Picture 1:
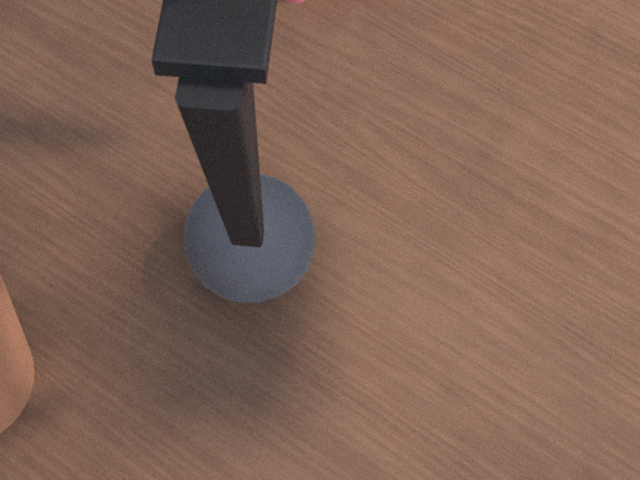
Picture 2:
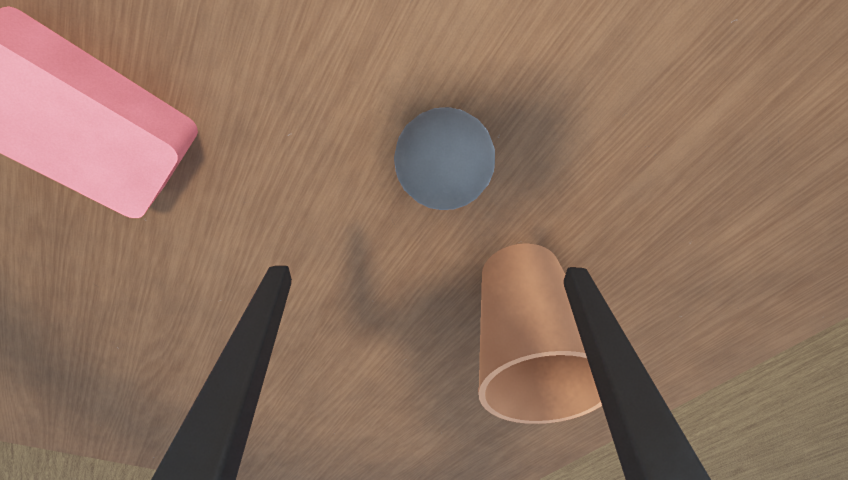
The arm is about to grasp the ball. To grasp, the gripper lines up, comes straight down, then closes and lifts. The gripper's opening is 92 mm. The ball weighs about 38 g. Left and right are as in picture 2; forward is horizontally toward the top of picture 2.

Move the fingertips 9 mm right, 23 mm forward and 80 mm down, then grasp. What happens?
The fingers miss it, and close on air.

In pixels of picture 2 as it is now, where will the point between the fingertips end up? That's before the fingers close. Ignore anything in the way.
(445, 103)

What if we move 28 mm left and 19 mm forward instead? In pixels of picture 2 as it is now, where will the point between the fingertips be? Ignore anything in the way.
(337, 232)

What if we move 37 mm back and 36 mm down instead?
(426, 273)

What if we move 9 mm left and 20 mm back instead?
(403, 313)

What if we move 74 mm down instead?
(425, 157)

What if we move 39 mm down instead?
(426, 202)

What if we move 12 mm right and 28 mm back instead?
(459, 326)

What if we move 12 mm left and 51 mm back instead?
(399, 360)

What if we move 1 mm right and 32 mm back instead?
(429, 332)
